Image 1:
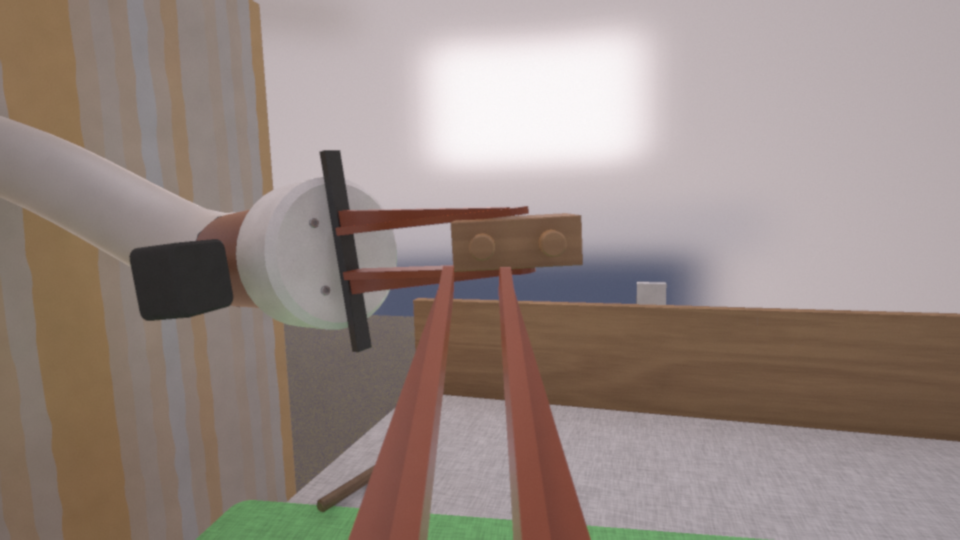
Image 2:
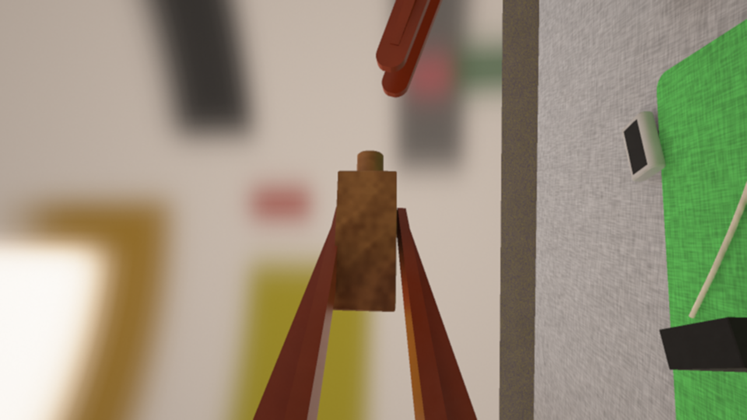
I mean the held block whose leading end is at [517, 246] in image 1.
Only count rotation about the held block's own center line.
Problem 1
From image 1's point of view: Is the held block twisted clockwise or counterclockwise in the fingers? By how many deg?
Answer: clockwise, 4.2°

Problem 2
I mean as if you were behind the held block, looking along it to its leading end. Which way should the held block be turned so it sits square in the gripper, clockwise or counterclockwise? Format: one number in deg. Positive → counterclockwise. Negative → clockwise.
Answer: -4.2

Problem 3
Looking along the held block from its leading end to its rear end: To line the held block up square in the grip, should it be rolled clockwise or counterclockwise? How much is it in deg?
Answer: counterclockwise, 4.2°

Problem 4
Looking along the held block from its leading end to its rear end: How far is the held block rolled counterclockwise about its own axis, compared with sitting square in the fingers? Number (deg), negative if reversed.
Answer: -4.2
